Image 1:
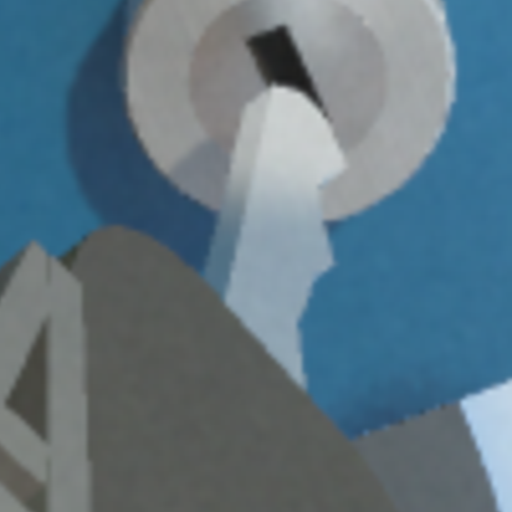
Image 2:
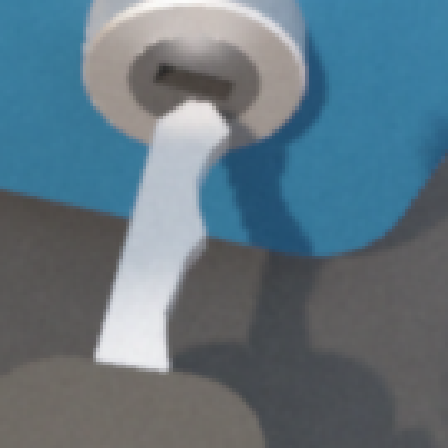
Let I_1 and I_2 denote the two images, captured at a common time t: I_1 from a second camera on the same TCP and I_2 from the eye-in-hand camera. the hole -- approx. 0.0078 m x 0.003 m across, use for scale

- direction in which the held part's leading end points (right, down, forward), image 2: [0.17, -0.85, 0.50]
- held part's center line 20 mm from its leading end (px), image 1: (272, 275)
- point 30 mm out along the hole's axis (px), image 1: (310, 372)
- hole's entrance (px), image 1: (287, 80)

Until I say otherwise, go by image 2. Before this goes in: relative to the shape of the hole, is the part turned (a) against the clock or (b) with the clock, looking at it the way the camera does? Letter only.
a

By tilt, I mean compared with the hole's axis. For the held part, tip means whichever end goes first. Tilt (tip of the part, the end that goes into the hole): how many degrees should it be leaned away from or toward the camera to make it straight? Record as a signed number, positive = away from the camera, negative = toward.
2°

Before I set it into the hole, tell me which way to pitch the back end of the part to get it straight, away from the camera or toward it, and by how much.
Toward the camera by 2°
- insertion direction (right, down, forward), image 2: [0.02, -0.84, 0.54]
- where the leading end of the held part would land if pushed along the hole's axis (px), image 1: (298, 86)
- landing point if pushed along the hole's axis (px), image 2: (201, 80)

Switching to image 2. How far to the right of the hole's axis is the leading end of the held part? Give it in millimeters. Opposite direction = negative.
0.8

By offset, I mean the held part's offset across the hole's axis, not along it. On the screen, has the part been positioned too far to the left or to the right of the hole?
It has been positioned too far to the right.
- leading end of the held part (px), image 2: (200, 110)
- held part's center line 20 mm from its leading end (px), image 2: (159, 278)

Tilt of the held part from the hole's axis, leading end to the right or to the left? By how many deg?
9° right

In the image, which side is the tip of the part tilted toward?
Right
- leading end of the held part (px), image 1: (301, 117)
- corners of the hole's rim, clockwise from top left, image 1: (244, 39), (286, 22), (331, 122), (289, 138)
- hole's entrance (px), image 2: (194, 82)
